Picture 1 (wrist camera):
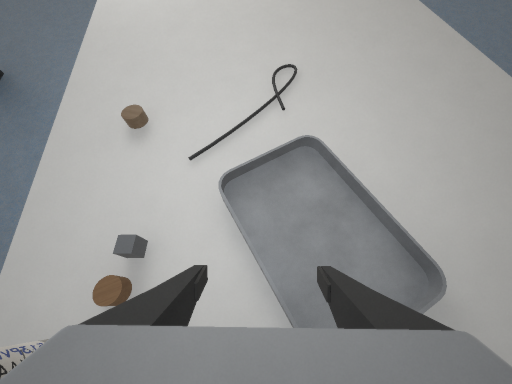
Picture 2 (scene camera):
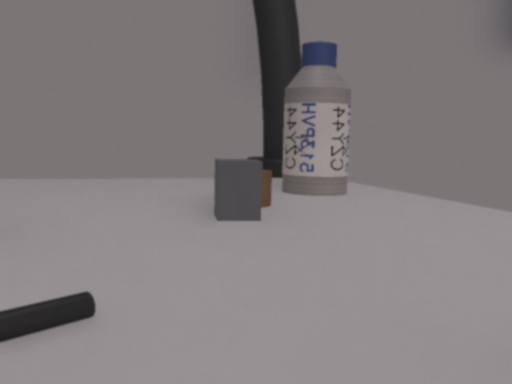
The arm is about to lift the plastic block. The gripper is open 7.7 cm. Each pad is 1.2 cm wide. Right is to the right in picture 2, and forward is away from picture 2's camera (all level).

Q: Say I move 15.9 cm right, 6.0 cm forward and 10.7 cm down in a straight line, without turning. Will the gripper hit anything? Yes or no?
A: Yes
